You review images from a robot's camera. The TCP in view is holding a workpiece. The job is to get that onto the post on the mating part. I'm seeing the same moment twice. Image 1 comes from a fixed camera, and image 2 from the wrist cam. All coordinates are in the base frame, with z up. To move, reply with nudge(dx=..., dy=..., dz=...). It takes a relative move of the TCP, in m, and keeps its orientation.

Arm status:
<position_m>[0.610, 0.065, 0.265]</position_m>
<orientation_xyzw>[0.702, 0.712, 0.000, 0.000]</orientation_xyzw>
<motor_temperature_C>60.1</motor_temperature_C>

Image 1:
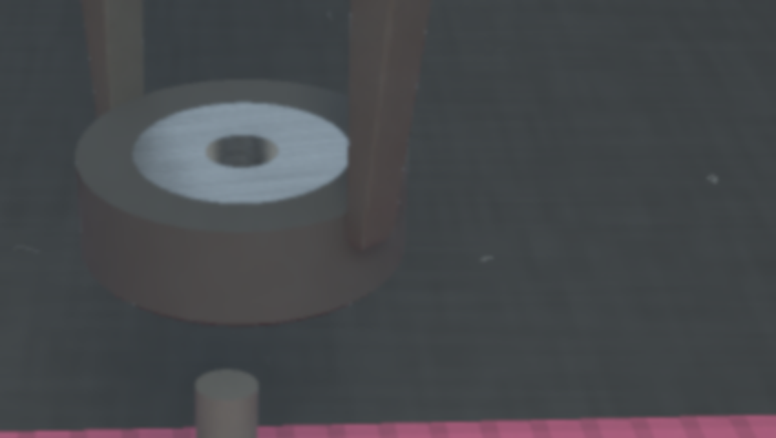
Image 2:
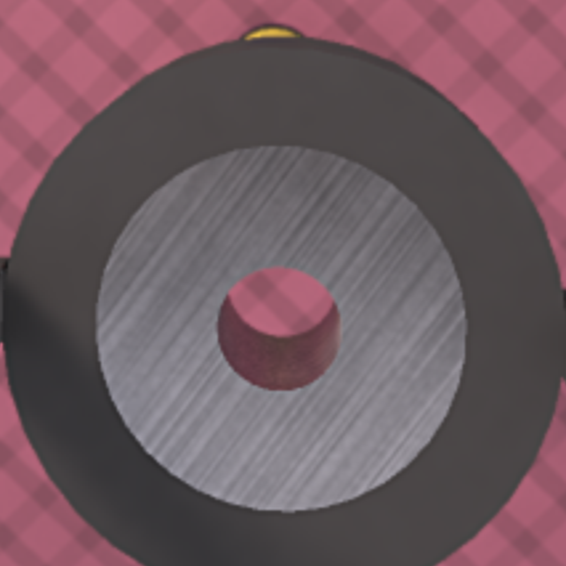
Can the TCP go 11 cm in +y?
nudge(dx=0.000, dy=0.110, dz=0.000)
